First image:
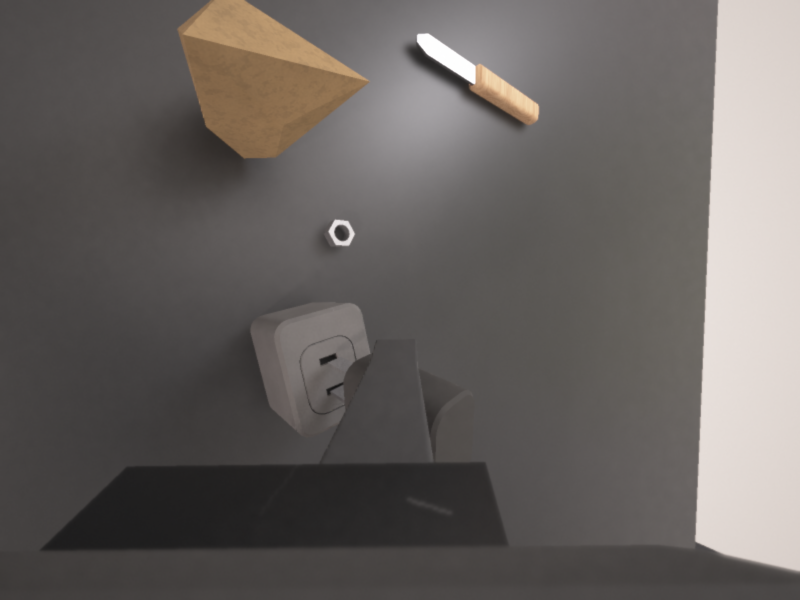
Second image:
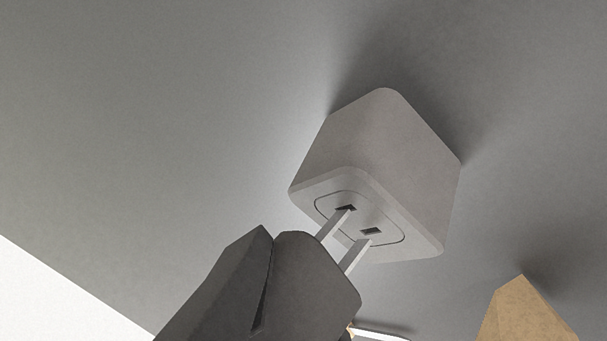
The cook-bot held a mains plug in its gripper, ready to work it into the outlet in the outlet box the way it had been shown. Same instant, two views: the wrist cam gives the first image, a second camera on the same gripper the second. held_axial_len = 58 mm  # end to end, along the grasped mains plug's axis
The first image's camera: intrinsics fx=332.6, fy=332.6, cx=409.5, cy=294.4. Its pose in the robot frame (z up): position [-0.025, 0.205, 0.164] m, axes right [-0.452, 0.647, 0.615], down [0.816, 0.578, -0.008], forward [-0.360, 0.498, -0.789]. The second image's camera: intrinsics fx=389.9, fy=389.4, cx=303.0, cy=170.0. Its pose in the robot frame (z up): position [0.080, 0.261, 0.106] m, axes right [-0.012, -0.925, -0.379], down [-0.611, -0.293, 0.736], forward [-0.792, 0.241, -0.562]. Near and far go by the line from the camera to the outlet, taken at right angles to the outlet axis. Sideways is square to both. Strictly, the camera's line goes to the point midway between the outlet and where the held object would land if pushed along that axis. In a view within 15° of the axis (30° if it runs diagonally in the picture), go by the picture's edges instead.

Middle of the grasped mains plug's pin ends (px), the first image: (335, 375)
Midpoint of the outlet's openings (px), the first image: (332, 374)
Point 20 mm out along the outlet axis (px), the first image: (356, 384)
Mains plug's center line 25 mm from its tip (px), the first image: (377, 400)
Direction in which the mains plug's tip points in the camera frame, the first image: [-0.74, -0.19, 0.65]
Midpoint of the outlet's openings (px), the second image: (358, 220)
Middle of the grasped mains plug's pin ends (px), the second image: (355, 225)
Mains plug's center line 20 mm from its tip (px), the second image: (319, 269)
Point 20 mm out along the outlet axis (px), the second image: (338, 273)
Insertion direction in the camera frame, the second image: [0.38, -0.74, 0.56]
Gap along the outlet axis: 0.0020 m
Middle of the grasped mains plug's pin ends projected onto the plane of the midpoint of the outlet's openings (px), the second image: (357, 220)
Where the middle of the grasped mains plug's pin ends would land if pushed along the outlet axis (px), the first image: (333, 374)
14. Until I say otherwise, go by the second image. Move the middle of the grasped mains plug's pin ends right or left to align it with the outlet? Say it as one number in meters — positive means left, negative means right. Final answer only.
-0.0004
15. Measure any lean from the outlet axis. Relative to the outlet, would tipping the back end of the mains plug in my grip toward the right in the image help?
Yes
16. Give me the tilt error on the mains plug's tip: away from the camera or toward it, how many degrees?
Away from the camera, 2°
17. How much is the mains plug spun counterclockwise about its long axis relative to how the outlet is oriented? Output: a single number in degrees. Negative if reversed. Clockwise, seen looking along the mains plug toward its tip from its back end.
-1
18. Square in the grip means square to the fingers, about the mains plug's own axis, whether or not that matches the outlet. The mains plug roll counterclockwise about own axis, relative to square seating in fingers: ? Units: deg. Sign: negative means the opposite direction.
0
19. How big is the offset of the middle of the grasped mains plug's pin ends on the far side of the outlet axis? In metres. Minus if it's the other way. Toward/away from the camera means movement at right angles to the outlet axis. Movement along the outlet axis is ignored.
+0.0002
